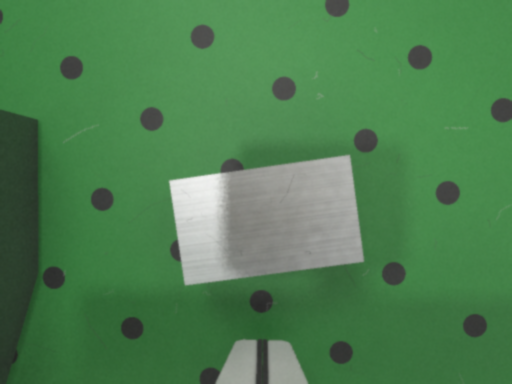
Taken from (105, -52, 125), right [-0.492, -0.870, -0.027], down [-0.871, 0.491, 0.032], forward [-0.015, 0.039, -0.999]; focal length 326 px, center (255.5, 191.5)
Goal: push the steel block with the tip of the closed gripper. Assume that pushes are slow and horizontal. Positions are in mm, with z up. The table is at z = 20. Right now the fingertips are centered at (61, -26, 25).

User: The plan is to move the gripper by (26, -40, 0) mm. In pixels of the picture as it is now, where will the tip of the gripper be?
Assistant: (333, 210)

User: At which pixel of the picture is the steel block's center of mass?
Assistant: (266, 216)

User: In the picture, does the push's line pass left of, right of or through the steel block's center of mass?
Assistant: Right of it

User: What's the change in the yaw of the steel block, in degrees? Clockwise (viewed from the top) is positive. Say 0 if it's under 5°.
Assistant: -32

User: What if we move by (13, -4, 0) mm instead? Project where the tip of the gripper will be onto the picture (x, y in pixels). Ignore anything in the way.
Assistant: (252, 303)

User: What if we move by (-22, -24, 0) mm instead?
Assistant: (365, 371)
